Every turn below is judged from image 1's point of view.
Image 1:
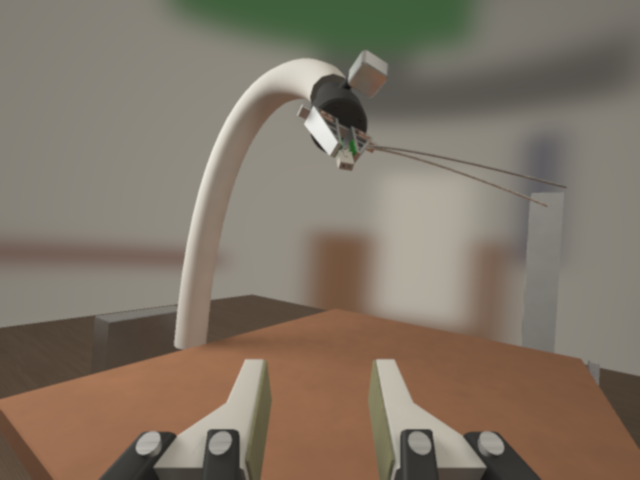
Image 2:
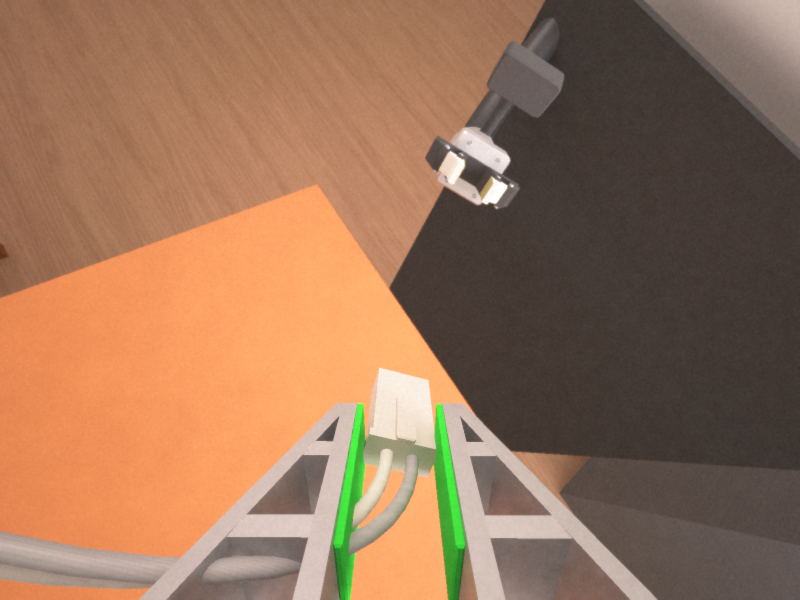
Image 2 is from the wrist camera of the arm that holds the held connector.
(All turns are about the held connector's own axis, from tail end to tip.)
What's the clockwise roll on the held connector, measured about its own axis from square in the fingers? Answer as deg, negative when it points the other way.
-16.6

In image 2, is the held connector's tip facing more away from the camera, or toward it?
away

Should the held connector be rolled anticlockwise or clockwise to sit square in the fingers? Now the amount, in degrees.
clockwise, 16.6°
